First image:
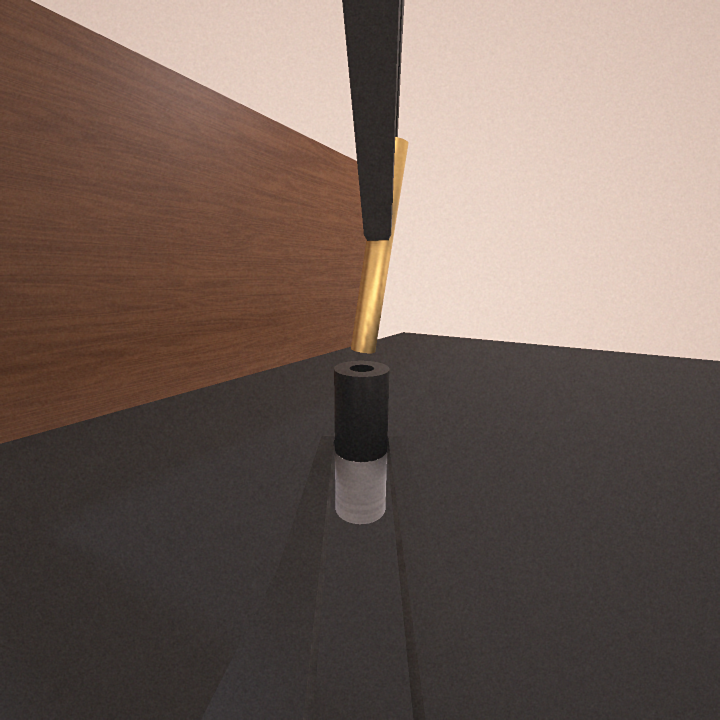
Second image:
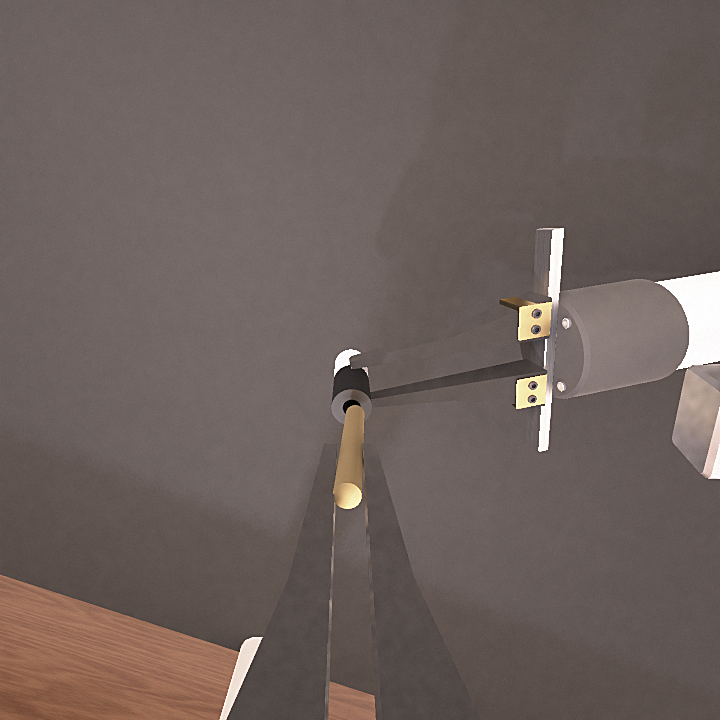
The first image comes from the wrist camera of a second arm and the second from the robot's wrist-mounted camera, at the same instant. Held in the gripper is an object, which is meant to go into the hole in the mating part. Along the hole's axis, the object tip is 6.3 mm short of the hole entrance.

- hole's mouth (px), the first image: [361, 368]
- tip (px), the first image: [363, 350]
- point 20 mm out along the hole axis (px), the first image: [362, 305]
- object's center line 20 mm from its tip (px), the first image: [372, 285]
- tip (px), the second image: [355, 413]
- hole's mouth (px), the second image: [351, 407]
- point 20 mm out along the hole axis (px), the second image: [352, 432]
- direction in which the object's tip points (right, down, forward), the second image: [0.03, -0.22, 0.97]
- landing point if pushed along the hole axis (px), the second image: [354, 406]
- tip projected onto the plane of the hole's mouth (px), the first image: [362, 369]
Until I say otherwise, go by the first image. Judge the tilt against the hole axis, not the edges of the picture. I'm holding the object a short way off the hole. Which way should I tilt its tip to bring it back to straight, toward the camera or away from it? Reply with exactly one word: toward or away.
away
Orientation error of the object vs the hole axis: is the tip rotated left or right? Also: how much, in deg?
8 degrees left
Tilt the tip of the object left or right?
Right
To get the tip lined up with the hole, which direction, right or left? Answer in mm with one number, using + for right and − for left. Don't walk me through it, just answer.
0
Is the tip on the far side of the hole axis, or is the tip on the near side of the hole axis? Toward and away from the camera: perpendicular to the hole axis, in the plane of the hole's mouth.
near side
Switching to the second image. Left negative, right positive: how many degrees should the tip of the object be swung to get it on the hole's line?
-3°
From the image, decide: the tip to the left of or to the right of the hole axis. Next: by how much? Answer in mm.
1 mm right
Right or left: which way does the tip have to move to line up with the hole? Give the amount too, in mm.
1 mm left
